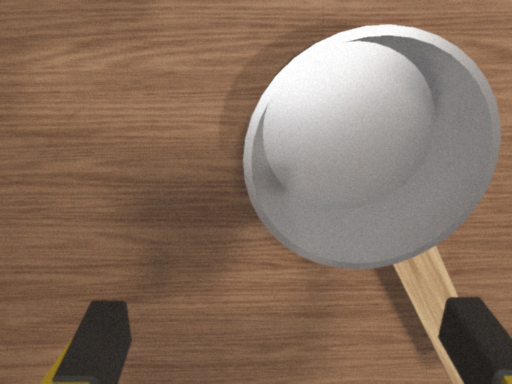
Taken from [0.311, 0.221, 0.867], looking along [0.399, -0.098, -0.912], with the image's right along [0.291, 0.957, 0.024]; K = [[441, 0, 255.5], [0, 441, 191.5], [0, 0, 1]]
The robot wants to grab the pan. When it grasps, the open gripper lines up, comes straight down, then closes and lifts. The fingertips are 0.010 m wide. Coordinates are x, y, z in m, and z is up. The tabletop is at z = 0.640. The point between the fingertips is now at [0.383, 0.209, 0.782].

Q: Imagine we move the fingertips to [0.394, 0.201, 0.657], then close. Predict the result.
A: It swings in the fingers, since they grip too far from its center of mass.

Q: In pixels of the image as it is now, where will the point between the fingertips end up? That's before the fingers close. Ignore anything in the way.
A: [255, 175]

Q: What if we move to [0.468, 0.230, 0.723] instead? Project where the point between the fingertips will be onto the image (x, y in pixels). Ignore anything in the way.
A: [371, 365]

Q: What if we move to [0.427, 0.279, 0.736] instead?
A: [491, 277]

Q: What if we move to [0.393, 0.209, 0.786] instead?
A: [298, 363]
